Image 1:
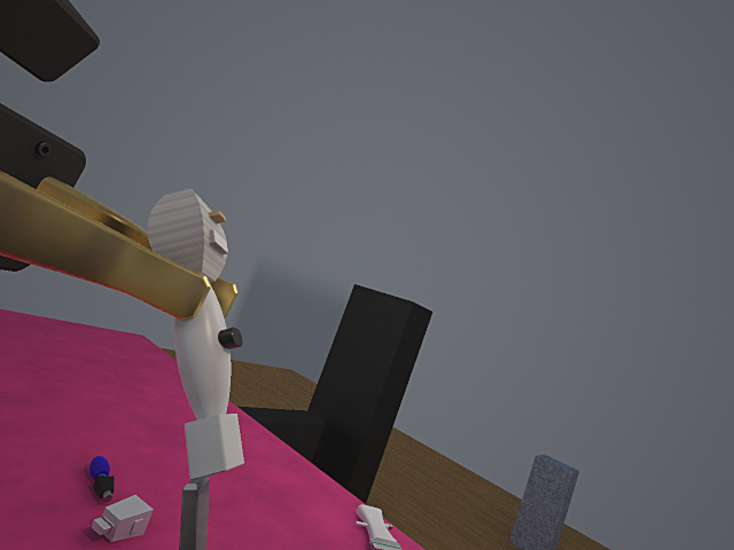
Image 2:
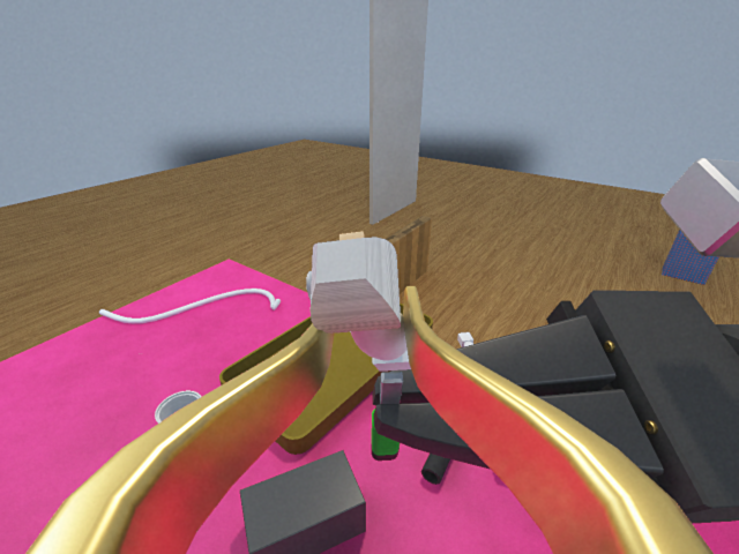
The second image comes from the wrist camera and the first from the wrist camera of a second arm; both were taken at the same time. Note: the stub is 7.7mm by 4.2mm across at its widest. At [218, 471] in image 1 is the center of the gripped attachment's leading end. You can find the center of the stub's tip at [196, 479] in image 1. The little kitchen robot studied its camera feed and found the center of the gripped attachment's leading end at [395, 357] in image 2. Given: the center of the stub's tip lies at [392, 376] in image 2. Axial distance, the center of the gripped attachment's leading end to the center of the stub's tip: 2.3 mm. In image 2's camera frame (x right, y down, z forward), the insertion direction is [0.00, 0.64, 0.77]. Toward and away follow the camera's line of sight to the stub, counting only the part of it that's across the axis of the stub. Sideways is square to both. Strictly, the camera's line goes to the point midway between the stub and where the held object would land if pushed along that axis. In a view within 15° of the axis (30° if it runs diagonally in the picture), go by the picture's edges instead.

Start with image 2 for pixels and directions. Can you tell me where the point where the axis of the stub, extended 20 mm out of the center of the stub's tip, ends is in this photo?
[395, 348]

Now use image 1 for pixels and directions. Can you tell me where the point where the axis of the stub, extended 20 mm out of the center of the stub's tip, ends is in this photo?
[200, 397]

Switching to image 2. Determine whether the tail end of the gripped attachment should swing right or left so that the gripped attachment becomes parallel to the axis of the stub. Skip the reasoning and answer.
right

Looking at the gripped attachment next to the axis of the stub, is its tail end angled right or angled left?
left

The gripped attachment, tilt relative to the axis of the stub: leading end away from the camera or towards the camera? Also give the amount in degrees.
away, 16°

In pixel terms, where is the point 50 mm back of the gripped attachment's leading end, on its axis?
[370, 312]

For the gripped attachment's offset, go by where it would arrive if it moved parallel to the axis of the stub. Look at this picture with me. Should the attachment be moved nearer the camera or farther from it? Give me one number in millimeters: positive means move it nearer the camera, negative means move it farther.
+6.1 mm

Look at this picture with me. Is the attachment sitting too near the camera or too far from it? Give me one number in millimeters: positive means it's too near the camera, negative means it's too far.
-6.1 mm

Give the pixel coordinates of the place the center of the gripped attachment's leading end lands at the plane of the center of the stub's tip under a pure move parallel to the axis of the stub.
[395, 360]

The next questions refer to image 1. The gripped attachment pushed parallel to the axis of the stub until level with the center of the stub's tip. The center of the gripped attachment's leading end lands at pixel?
[218, 481]

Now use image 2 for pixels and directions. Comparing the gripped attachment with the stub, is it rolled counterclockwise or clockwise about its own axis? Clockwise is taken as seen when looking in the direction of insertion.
clockwise

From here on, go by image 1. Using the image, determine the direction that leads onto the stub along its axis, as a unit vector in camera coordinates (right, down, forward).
[0.00, 0.99, -0.12]
